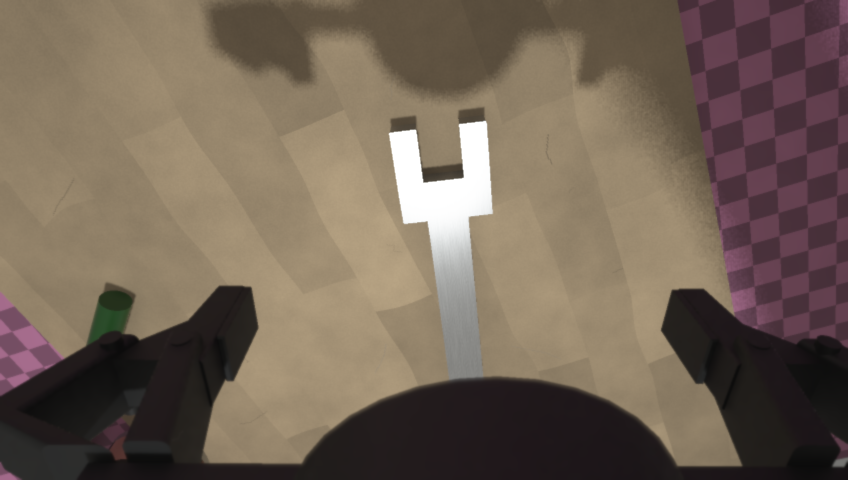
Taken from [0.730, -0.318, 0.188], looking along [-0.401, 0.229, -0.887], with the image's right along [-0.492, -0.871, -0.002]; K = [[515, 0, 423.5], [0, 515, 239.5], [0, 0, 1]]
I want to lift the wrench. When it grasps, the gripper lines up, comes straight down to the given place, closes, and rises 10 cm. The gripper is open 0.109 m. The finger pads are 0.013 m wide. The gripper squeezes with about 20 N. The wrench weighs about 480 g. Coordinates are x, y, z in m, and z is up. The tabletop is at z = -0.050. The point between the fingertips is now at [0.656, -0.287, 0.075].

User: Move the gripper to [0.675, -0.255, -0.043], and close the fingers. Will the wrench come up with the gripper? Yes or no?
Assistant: No
